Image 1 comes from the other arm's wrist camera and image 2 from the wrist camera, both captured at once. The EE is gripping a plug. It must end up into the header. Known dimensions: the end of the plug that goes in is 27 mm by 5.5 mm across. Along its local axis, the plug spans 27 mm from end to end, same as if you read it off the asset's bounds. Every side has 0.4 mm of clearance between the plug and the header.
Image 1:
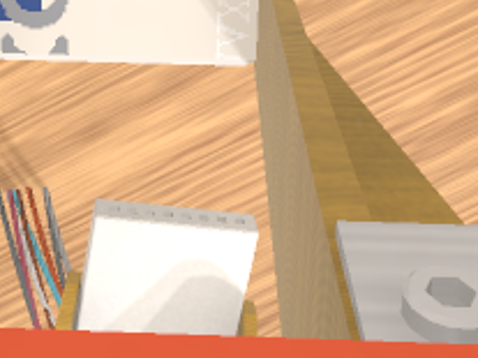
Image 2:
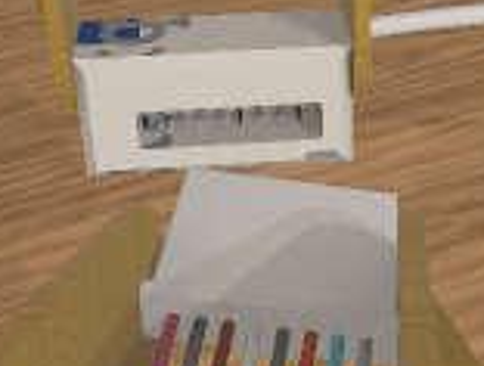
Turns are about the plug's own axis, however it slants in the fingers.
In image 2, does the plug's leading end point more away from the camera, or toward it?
Away
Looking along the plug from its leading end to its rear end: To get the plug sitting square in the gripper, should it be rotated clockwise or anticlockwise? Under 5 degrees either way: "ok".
Clockwise
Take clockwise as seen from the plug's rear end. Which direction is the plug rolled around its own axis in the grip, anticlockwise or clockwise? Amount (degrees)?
7 degrees clockwise
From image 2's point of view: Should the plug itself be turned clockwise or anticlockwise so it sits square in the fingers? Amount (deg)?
7 degrees anticlockwise
